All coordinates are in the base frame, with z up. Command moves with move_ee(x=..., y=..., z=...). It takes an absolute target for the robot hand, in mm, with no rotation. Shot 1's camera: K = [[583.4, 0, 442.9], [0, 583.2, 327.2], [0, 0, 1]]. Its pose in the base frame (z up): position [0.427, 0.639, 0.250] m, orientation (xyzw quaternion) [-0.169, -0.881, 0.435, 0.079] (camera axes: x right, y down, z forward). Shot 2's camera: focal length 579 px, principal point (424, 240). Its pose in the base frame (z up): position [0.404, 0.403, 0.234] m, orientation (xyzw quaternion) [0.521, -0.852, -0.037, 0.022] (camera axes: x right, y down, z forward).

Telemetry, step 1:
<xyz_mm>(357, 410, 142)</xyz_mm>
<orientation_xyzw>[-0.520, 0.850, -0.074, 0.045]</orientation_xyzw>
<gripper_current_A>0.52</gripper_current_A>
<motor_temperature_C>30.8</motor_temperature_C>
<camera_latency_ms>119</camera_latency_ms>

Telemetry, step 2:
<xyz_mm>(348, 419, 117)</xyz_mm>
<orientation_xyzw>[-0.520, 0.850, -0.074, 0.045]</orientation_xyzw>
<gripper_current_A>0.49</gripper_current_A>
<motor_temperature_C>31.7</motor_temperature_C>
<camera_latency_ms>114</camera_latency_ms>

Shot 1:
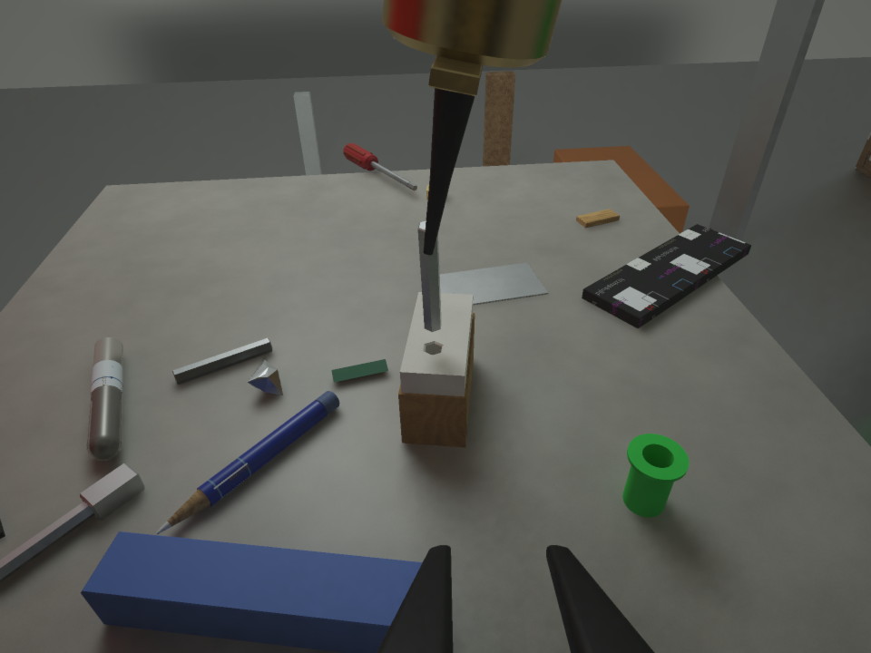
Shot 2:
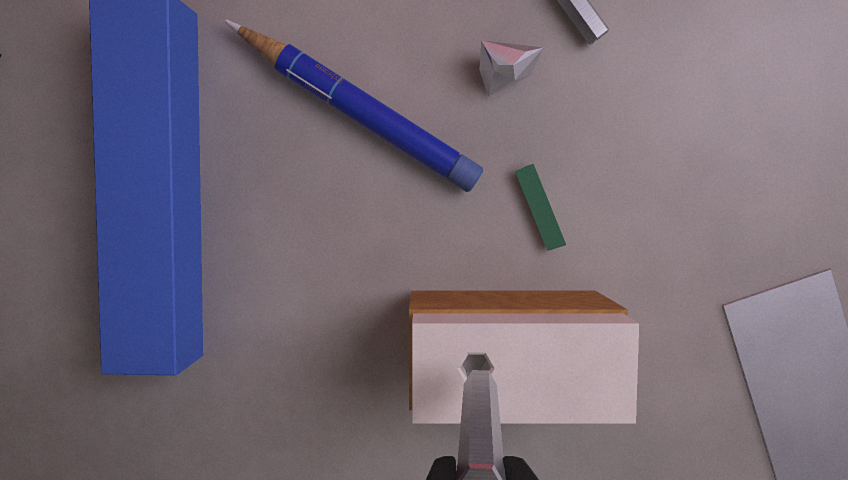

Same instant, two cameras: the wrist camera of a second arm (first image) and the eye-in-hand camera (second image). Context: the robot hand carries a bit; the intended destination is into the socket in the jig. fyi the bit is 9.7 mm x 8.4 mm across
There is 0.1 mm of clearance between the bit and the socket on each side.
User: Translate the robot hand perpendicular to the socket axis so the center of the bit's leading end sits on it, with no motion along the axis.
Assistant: move_ee(x=348, y=419, z=117)
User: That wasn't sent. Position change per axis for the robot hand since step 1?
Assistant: (-9, 9, -25)
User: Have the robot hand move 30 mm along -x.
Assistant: move_ee(x=318, y=419, z=117)
